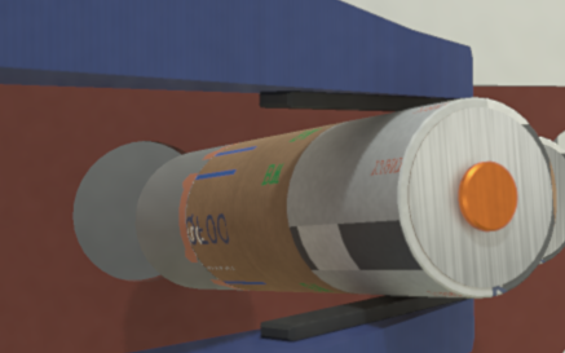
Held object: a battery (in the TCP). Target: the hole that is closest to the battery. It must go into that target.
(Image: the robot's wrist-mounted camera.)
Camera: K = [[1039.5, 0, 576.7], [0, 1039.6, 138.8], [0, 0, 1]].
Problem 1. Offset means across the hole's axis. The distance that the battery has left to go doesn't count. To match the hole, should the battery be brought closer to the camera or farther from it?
Closer
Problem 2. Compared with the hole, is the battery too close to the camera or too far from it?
Too far
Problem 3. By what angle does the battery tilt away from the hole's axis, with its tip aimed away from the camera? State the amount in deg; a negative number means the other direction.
1
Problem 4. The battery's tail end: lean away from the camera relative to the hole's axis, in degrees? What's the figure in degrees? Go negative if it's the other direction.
-1
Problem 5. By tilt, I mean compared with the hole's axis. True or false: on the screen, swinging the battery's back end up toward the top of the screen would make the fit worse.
True
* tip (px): [204, 219]
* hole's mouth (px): [147, 211]
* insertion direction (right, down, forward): [-0.69, 0.00, 0.73]
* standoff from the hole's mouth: 11.5 mm
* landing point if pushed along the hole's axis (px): [173, 215]
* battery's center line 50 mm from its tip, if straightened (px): [383, 243]
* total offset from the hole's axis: 4.3 mm
